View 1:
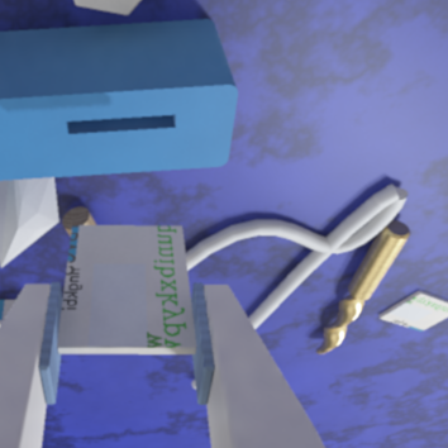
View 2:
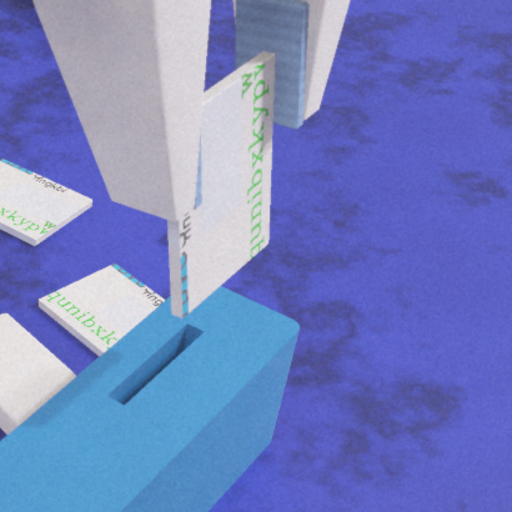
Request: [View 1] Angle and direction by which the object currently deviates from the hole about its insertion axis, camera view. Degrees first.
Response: 2° clockwise
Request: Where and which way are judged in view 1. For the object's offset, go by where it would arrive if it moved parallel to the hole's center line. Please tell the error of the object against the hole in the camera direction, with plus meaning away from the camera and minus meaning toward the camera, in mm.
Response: +10.0 mm
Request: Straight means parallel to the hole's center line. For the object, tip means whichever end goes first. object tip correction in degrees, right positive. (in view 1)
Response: -3
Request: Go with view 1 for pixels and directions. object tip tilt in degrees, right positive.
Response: 3
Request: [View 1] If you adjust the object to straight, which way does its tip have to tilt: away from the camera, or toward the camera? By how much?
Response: Toward the camera, 8 degrees
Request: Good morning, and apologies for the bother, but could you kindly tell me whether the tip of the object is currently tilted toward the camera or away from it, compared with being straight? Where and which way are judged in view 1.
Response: Away
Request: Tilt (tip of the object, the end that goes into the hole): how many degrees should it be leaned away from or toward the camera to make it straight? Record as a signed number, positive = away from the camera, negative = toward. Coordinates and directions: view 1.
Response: -8°
